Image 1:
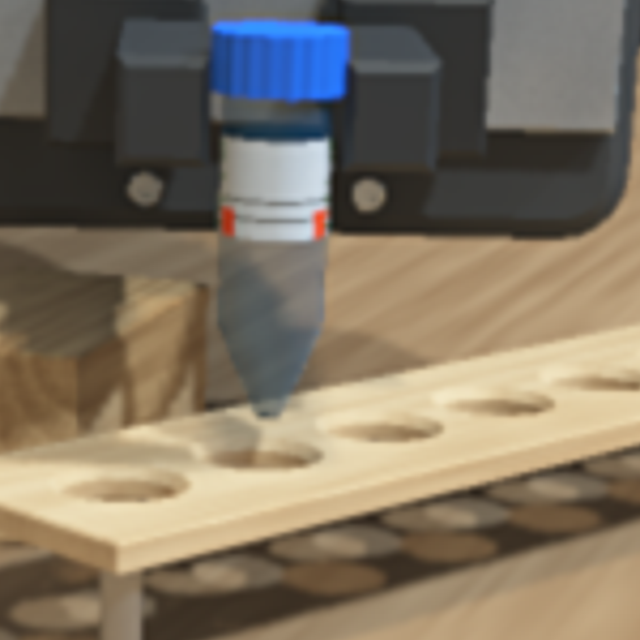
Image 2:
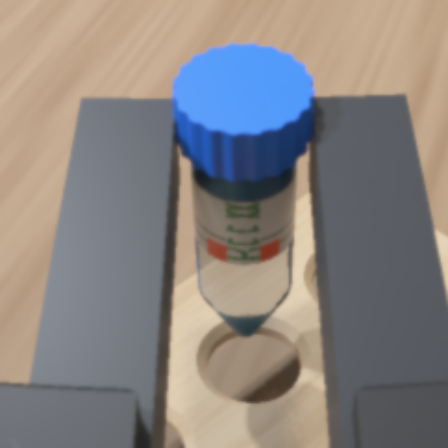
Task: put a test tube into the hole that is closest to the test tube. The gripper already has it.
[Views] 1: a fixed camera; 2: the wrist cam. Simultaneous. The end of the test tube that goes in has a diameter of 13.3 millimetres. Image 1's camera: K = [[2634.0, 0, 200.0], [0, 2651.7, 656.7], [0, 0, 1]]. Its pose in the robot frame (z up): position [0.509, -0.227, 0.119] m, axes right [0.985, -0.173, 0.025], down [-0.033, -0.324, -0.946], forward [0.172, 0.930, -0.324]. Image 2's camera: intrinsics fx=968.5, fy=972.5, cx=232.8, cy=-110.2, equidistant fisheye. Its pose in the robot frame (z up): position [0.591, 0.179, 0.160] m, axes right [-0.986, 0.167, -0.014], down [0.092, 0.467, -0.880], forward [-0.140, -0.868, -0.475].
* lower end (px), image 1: (267, 416)
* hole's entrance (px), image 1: (255, 453)
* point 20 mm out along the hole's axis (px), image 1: (260, 298)
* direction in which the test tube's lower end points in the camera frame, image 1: [-0.02, 0.95, 0.32]
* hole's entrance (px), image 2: (253, 358)
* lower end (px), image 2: (245, 328)
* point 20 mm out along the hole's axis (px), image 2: (253, 278)
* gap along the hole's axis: 0.53 cm
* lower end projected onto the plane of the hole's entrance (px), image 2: (245, 348)
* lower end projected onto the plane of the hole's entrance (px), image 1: (265, 457)

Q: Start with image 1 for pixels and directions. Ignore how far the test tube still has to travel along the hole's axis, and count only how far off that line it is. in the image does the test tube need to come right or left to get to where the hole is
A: left

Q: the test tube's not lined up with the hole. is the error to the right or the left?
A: to the right

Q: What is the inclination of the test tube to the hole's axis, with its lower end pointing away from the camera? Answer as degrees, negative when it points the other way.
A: 0

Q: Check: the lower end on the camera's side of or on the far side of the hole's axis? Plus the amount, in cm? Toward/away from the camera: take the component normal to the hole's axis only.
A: camera's side, 0.19 cm

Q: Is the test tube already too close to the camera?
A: Yes

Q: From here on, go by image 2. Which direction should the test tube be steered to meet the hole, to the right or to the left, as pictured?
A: It should be steered to the right.

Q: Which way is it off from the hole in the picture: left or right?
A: Left
